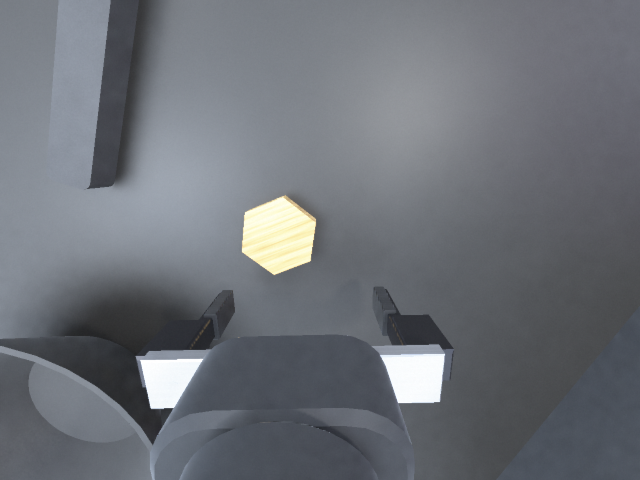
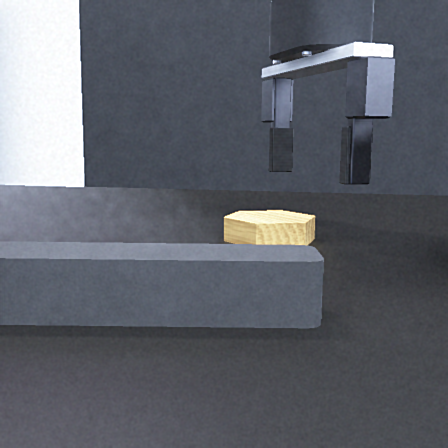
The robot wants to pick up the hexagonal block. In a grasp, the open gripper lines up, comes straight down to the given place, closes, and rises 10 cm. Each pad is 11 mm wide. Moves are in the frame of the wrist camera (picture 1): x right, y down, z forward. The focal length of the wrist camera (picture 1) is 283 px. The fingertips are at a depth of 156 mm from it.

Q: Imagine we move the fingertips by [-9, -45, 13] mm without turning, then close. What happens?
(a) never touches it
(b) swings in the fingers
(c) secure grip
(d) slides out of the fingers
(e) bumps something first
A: c
